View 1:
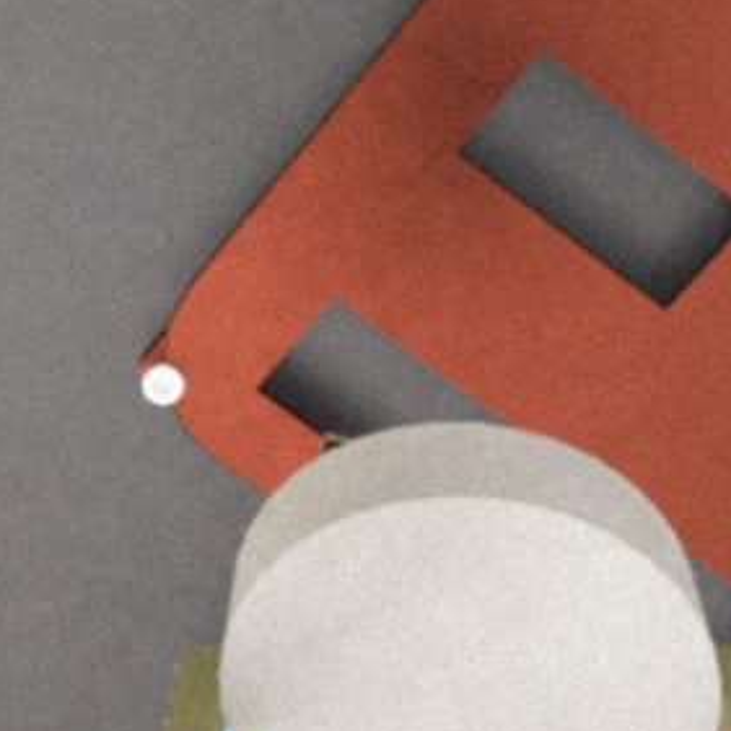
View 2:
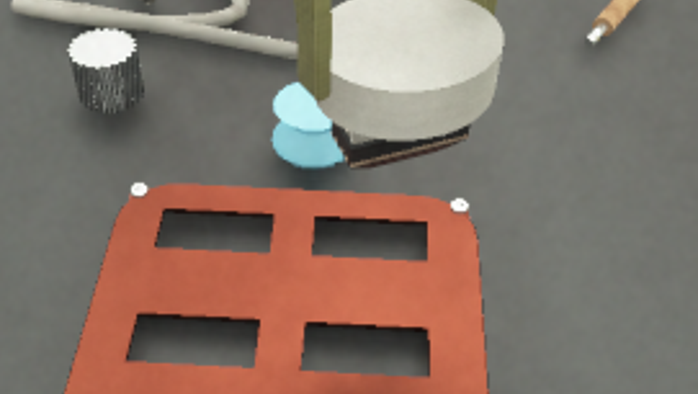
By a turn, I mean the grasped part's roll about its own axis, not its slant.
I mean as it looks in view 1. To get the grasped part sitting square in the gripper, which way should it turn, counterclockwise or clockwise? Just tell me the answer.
Counterclockwise

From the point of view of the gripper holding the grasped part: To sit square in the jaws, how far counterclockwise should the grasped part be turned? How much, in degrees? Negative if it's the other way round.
14

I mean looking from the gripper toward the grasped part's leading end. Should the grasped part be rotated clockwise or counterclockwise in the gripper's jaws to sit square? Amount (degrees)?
14° counterclockwise

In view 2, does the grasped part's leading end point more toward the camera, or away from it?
Away
